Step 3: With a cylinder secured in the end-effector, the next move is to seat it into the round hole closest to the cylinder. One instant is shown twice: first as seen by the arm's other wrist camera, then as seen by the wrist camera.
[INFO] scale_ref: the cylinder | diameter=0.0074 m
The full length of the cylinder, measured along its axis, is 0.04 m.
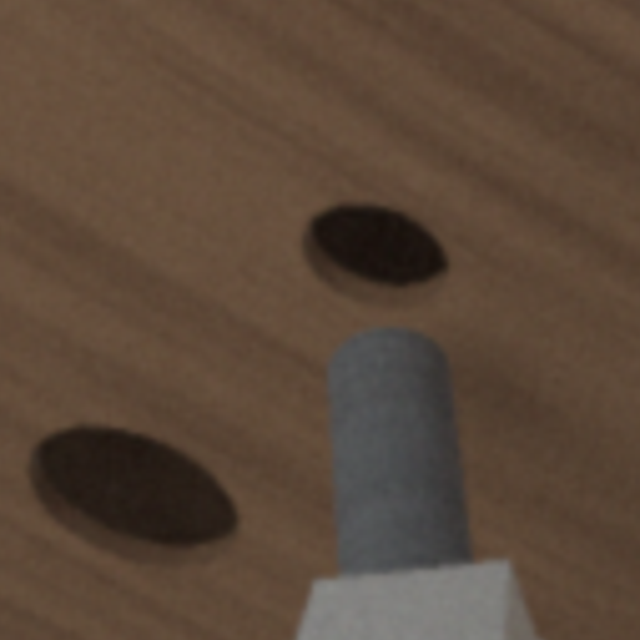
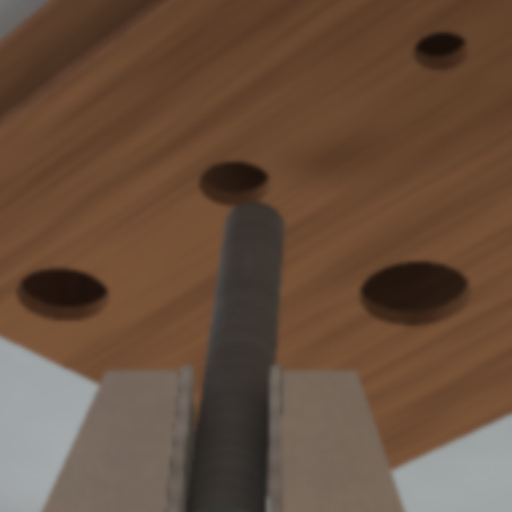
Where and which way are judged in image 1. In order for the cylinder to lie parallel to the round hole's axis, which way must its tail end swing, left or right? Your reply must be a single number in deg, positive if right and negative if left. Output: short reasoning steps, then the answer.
Tip at [388, 372]
10 mm back along its center line: [398, 485]
If it were straight, that would be at [350, 494]
The difference has a component of 43.1 px right
At about 17.5 px/mm, that's 43.1 / 17.5 = 2.5 mm
Its tail end leans asin(2.5 / 10) = 14° that way, so its tip points left
So: -14
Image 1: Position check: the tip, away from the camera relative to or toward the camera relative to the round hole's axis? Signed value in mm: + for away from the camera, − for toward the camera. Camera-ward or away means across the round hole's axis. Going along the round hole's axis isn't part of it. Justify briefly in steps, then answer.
Image 1: tip at [388, 372], round hole at [374, 257]
Image 2: tip at [254, 227], round hole at [235, 184]
Let g be the gap along the axis, d the offset away from image 1's camera, and s the offset to the right in image 1
s ≈ 3.0 mm
In image 1 it looks 6.5 mm out along the axis: 0.73 g + 0.68 d - 0.01 s = 6.5
In image 2 it looks 2.6 mm across the axis (right is positive): 0.92 d + 0.4 s = 2.6
Solving: g = 7.5 mm, d = 1.5 mm
So: 1.5
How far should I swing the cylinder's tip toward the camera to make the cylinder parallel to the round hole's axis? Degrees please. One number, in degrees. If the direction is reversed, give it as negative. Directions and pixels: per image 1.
10
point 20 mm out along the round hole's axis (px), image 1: [294, 496]
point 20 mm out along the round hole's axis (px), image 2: [228, 337]
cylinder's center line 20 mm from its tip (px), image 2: [241, 357]
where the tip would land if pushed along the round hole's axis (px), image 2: [256, 174]
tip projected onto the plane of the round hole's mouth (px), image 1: [415, 287]
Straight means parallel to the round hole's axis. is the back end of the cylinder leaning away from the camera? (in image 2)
no
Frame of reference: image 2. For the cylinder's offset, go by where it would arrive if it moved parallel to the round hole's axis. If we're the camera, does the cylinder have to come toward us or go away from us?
away from us
